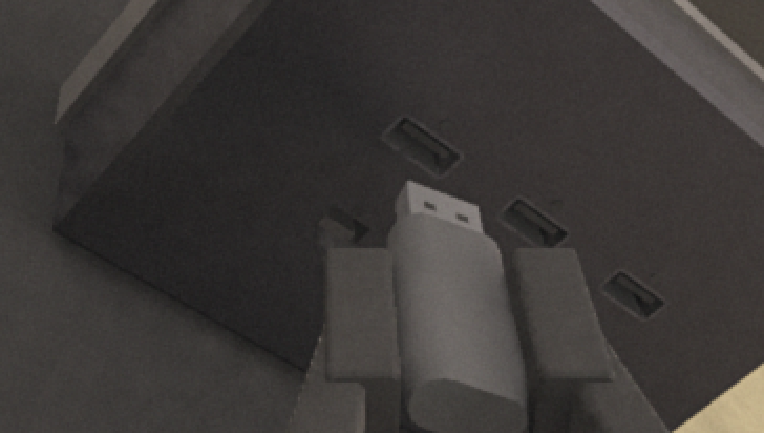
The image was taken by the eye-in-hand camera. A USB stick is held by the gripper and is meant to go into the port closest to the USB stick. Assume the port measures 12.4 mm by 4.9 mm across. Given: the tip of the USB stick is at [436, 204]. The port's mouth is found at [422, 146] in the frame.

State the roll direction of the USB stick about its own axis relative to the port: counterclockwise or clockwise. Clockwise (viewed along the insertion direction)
counterclockwise
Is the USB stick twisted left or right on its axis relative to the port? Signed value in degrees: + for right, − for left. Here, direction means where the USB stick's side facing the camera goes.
-17.5
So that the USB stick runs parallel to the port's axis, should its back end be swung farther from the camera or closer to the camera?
farther
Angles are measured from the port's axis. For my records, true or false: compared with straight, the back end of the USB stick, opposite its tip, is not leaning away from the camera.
True
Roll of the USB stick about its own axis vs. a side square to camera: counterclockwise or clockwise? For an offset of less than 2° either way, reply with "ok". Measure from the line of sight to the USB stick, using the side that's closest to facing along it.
clockwise
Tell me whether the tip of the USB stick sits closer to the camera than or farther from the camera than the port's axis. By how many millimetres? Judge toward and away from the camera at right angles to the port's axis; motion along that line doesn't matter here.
farther, 2.5 mm
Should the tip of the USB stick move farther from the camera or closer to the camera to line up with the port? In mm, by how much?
closer, 2.5 mm
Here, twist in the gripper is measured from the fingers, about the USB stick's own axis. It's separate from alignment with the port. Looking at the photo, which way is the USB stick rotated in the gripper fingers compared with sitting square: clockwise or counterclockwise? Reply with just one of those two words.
clockwise
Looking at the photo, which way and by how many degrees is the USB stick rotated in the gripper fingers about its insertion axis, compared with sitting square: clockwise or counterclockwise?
clockwise, 22.8°
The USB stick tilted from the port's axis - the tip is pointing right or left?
right
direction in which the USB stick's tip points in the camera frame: [0.00, -0.52, 0.85]
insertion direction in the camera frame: [-0.09, -0.60, 0.80]
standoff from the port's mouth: 12.3 mm
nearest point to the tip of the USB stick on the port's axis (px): [435, 191]
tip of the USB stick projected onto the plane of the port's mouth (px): [424, 160]
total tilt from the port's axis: 7.2°
